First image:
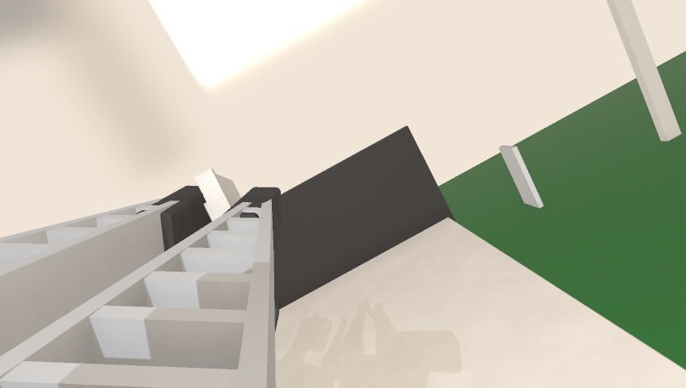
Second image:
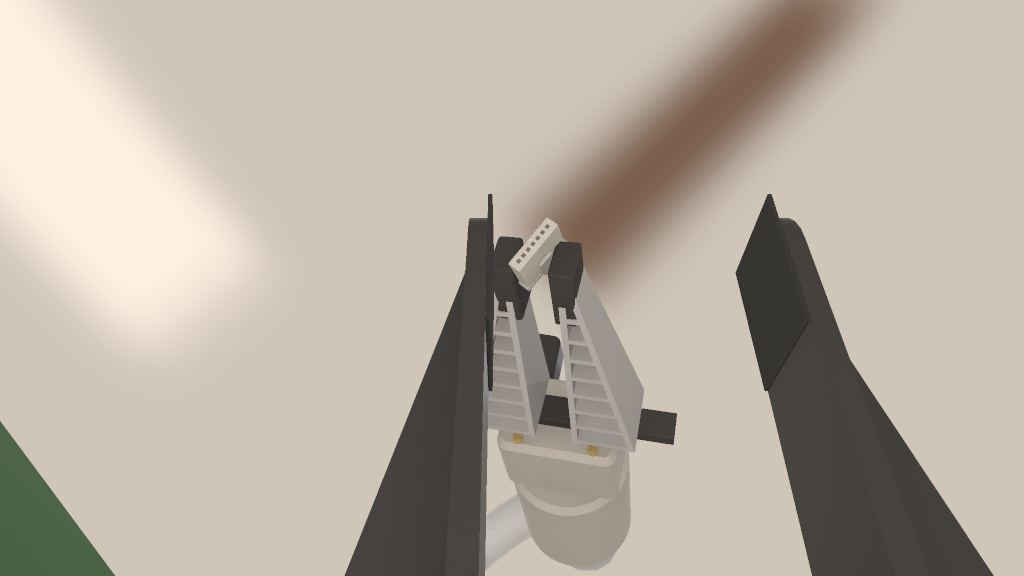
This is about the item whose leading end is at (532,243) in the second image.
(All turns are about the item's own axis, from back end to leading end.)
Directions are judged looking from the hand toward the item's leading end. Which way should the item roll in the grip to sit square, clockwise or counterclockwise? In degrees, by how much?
clockwise, 29.9 degrees
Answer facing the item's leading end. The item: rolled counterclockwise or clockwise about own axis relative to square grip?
clockwise
